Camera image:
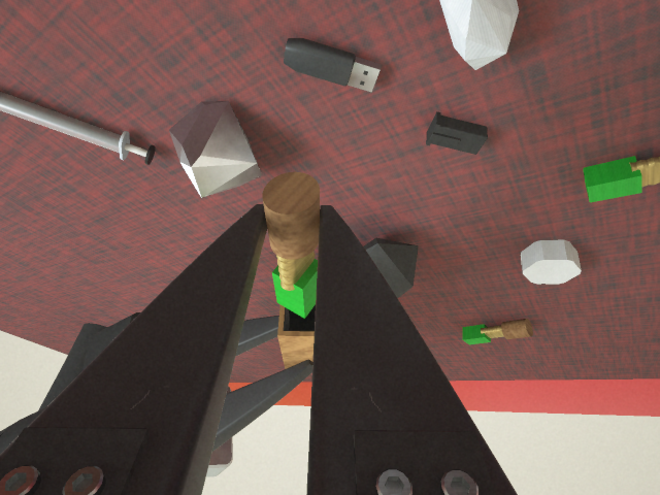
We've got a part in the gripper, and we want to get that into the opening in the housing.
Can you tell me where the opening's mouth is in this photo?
(302, 314)
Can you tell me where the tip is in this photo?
(300, 299)
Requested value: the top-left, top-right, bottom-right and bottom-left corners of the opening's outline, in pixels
(286, 299), (319, 300), (318, 330), (284, 329)
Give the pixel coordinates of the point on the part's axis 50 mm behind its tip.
(293, 214)
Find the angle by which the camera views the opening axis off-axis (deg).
26°
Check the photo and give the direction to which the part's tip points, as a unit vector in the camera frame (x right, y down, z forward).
[-0.01, 0.61, 0.79]
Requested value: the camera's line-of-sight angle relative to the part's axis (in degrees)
30°
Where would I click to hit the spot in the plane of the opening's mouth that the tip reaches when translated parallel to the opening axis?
(302, 318)
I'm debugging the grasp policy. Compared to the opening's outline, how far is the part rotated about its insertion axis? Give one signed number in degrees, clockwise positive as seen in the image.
31°
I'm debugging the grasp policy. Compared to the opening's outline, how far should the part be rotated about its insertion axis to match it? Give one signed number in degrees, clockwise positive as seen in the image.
-31°
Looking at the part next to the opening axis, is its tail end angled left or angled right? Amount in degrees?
0°
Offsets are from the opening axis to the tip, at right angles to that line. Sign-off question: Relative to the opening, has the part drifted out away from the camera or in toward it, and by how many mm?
In toward the camera, 2.1 mm
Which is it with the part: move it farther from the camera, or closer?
Move it farther from the camera, 2.1 mm.
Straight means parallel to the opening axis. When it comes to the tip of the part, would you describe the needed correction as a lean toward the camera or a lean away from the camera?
Away
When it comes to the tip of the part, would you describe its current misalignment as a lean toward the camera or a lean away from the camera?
Toward
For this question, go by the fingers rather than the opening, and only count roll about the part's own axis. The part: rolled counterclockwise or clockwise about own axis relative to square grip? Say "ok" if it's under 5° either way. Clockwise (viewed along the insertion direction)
clockwise
